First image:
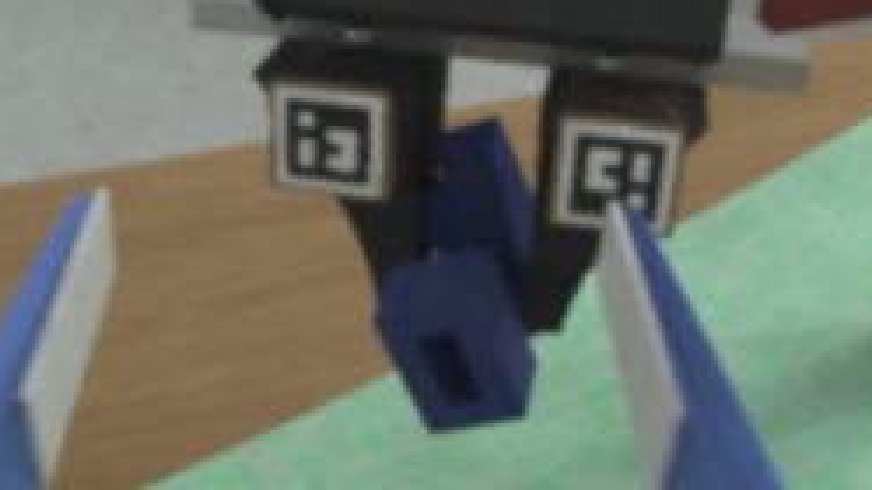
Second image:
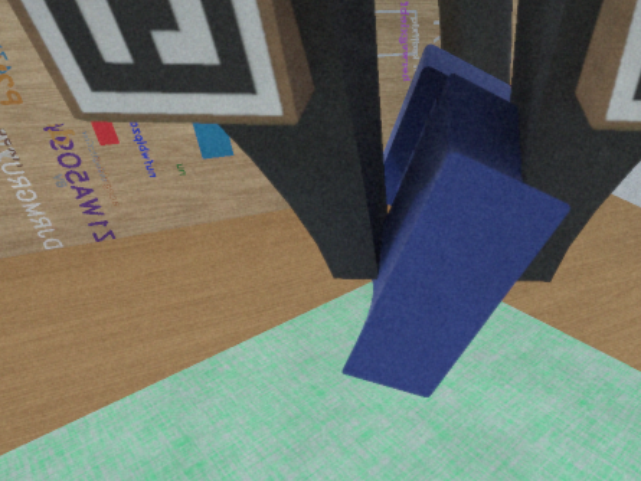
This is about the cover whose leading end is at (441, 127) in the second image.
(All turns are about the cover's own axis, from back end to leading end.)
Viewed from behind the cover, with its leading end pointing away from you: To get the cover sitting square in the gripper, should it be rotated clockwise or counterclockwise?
Counterclockwise
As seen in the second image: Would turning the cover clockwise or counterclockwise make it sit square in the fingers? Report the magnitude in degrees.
Counterclockwise, 24.6°
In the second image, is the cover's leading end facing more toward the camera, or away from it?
Away
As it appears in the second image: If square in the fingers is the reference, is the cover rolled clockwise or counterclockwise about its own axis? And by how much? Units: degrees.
Clockwise, 24.6°
